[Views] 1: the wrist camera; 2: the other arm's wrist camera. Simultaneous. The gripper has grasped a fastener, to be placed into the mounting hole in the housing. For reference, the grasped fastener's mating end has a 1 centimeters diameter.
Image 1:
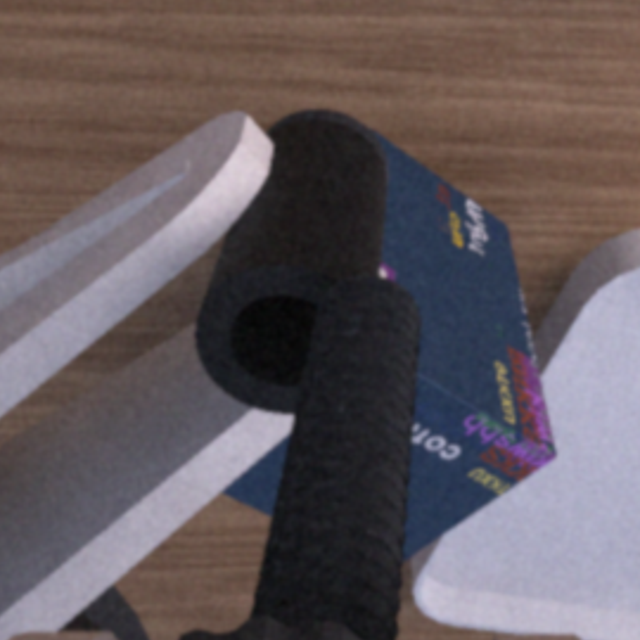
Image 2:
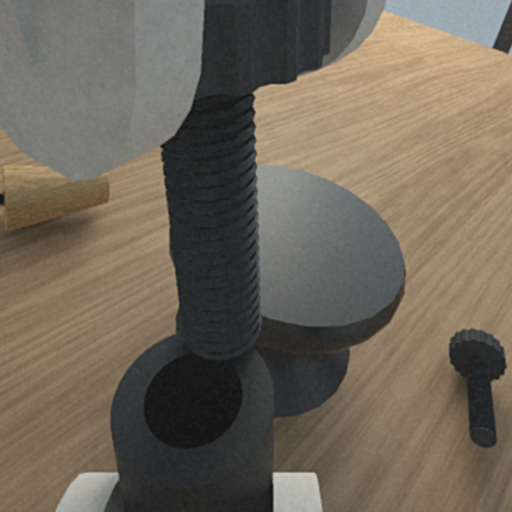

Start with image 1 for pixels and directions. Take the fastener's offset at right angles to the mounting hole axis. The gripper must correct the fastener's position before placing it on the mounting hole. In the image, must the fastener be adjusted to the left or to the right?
To the left
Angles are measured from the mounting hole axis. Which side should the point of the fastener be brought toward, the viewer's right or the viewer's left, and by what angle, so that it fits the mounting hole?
The viewer's left, 2°
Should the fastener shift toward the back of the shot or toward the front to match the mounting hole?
Toward the back
